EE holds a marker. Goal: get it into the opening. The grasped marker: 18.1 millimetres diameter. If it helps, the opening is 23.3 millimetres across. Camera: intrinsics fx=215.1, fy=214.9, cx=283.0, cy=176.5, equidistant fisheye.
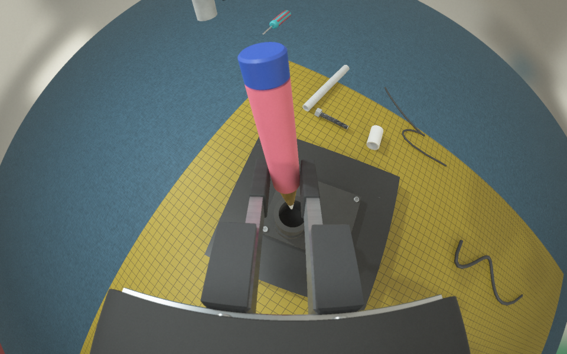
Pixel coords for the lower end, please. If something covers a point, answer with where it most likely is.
(291, 208)
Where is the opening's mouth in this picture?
(292, 213)
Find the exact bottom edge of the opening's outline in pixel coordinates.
(292, 227)
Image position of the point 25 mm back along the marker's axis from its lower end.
(288, 193)
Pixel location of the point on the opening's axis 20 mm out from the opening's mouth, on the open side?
(293, 208)
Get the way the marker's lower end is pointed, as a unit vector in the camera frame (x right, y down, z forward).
[0.11, 0.55, 0.83]
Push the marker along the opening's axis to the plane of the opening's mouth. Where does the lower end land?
(291, 208)
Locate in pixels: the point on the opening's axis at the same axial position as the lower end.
(292, 212)
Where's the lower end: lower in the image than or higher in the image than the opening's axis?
Higher
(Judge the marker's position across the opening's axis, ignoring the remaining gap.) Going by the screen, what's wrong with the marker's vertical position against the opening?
It's high
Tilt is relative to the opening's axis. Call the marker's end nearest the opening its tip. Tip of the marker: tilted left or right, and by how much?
Right by 6°
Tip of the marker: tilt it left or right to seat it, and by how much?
Left by 6°
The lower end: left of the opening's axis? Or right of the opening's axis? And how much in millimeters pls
1.1 mm left
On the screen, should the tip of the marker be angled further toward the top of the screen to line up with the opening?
Yes
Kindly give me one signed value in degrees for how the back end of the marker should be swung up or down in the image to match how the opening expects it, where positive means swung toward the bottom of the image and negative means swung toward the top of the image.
+13°
